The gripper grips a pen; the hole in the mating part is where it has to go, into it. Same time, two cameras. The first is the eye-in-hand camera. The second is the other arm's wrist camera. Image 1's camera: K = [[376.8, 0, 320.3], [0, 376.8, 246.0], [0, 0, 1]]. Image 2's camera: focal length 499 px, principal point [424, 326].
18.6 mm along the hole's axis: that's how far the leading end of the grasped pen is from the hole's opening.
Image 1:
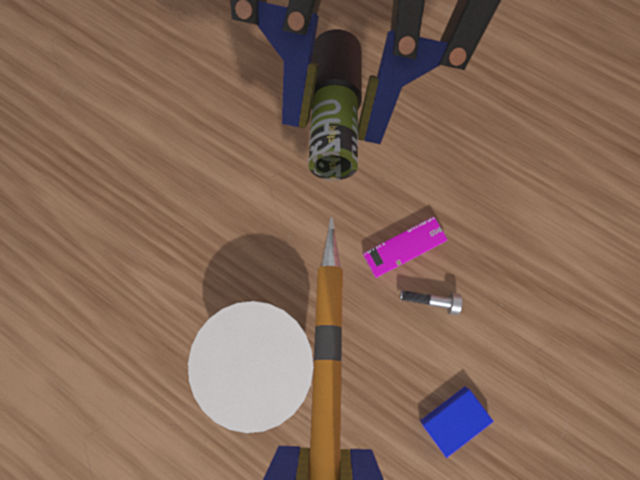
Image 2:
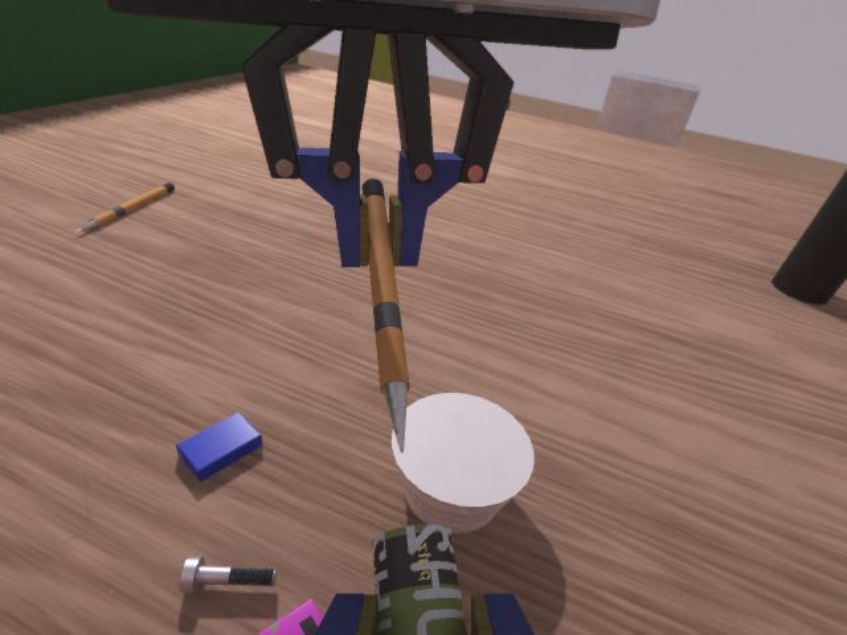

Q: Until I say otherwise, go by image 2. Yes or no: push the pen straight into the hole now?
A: Yes. It's lined up and straight, so guide it straight in.
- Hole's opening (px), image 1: [333, 166]
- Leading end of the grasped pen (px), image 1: [331, 217]
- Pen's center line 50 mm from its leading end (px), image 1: [326, 394]
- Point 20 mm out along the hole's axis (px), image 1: [331, 221]
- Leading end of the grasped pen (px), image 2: [402, 452]
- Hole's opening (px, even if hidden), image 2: [411, 537]
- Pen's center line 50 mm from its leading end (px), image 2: [384, 289]
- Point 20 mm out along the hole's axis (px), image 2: [401, 446]
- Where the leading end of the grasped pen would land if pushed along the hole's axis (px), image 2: [411, 537]
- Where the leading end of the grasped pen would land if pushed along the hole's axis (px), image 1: [333, 166]
